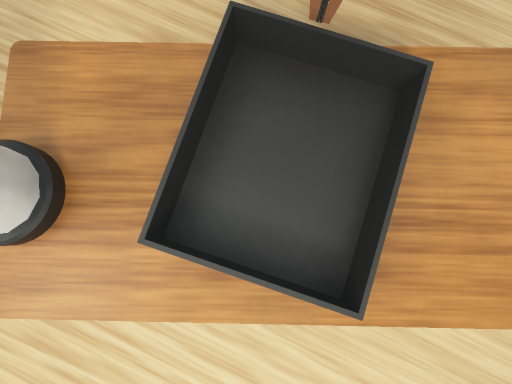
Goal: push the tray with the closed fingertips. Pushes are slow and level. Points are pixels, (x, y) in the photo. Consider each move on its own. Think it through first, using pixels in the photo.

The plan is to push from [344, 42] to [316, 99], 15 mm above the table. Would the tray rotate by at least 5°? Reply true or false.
Center of mass: [287, 159]
Looking along the push, its line passes 1 mm left of the center of mass.
That leaves almost no lever to turn it.
Answer: false

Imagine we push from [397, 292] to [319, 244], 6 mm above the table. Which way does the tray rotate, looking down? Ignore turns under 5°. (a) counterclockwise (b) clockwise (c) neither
Center of mass: [287, 159]
Looking along the push, its line passes 47 mm left of the center of mass.
Pushing on the left turns it clockwise.
Answer: b
